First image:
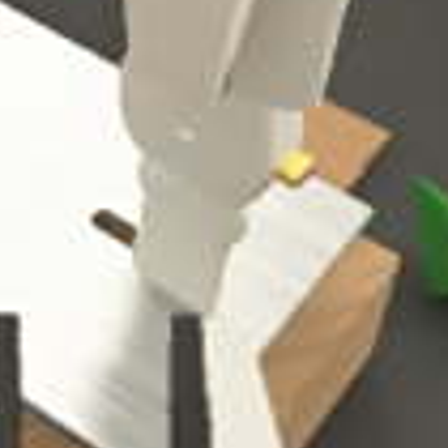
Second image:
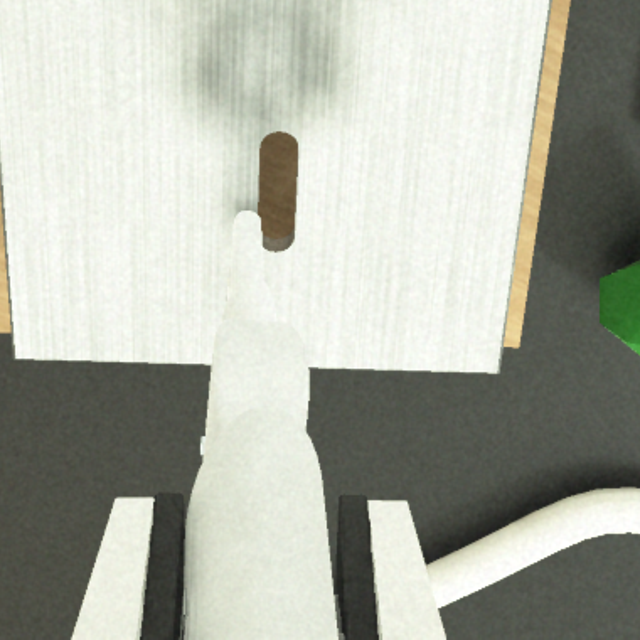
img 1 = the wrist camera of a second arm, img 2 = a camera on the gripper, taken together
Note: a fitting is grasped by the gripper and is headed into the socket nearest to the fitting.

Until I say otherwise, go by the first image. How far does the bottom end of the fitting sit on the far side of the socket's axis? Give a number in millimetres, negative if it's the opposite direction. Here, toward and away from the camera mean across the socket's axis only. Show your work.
The first image: tip at (173, 285), socket at (136, 239)
The second image: tip at (243, 261), socket at (277, 193)
Let g be the gap along the axis, d the offset away from the first image's camera, and s the offset to the right in the first image
s ≈ 5.9 mm
In the first image it looks -5.3 mm out along the axis: 0.64 g + 0.77 d - 0.02 s = -5.3
In the second image it looks 7.3 mm out along the axis: 0.5 g - 0.37 d + 0.79 s = 7.3
Solving: g = 0.2 mm, d = -6.9 mm
=> -6.9
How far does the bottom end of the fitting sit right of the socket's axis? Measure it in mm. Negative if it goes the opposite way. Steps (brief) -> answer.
Tip at (173, 285), socket at (136, 239)
Gap along the axis ≈ 0.2 mm
Pushed straight in, it lands at (173, 286)
Its miss has a component of 44.2 px right
Scale that way ≈ 7.44 px/mm
Offset = 44.2 / 7.44 = 5.9 mm
=> 5.9
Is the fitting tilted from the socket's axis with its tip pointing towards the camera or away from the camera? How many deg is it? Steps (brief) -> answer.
If it were straight, the fitting would be seen about 39° from end-on
It's seen about 41° from end-on
Its rear end leans 41 - 39 = 2° away from the camera, so its tip points towards the camera
=> 2° towards
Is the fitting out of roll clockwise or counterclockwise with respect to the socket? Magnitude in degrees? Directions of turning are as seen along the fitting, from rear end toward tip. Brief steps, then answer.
Across its tip, its midline runs from (136, 259) to (211, 311)
Matched to the socket, that would run from (134, 261) to (213, 309)
So it's rolled about 4° clockwise
=> 4° clockwise
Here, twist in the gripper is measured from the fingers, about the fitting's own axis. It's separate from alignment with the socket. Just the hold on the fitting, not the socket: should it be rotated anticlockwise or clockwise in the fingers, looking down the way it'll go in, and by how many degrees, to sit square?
Anticlockwise, 5°
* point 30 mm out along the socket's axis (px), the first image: (157, 83)
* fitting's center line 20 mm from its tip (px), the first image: (193, 181)
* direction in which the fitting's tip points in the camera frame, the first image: [-0.08, 0.76, 0.64]
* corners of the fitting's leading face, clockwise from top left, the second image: (235, 210), (260, 212), (250, 309), (226, 308)
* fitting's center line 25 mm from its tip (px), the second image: (248, 404)
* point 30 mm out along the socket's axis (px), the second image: (278, 363)
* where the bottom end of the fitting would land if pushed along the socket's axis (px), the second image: (243, 260)
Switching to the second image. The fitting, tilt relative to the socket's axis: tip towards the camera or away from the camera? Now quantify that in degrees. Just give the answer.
0°
